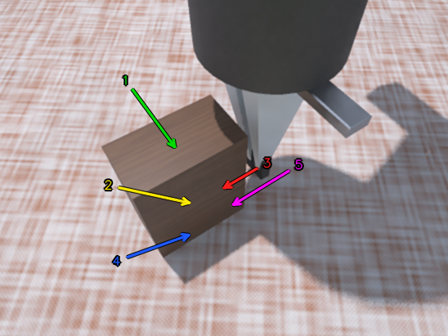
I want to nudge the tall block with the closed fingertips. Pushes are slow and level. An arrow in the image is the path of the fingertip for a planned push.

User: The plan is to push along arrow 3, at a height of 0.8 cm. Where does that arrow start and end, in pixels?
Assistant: From (257, 168) to (224, 187)

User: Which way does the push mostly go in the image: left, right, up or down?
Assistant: left

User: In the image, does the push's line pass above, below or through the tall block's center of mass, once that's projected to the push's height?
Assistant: Through it

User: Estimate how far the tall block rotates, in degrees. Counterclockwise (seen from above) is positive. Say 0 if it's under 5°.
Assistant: 0
